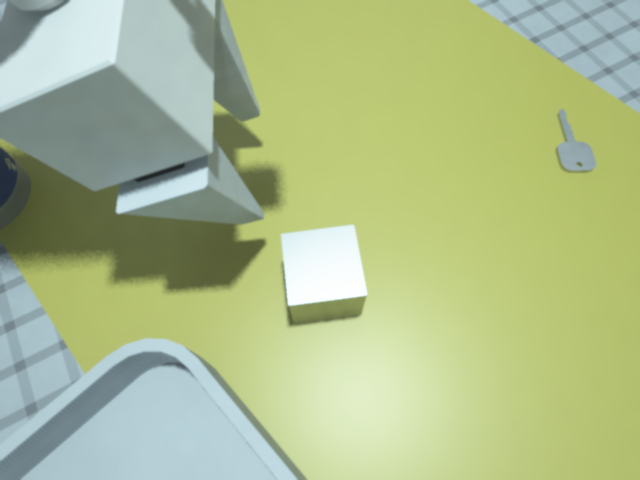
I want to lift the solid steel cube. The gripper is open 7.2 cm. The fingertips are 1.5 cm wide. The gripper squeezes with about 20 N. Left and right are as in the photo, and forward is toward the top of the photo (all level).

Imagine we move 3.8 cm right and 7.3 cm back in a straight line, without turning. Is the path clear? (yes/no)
no
